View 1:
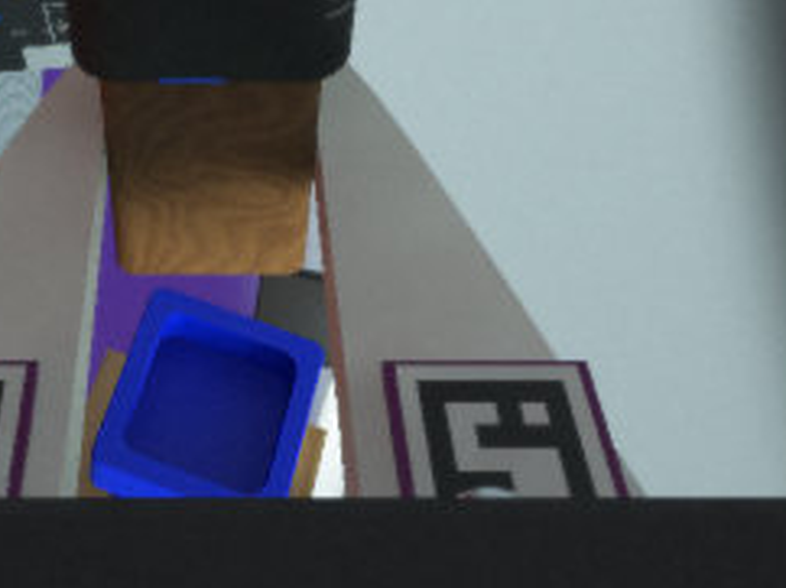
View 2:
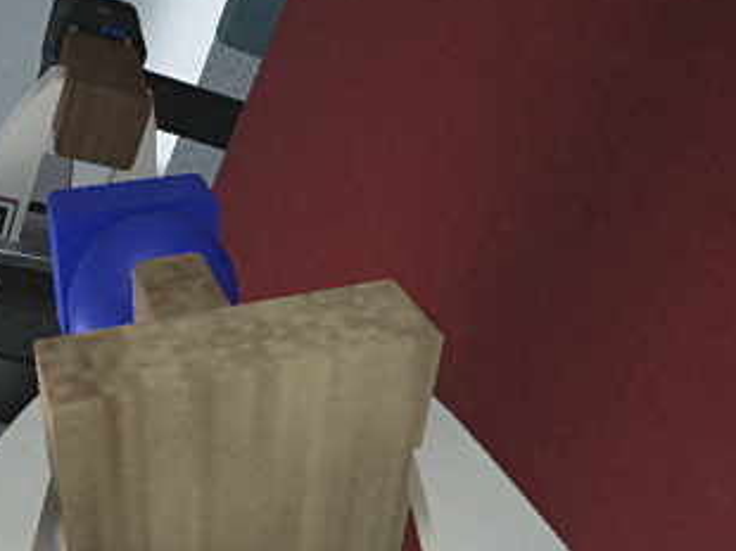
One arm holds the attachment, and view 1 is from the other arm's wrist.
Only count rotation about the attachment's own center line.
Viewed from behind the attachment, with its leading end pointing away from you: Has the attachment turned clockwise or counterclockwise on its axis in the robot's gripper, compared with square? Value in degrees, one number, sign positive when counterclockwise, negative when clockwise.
-2
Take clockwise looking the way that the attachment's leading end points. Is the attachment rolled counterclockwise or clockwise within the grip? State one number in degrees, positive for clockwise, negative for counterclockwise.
2
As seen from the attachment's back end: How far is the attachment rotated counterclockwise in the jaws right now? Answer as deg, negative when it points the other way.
-2
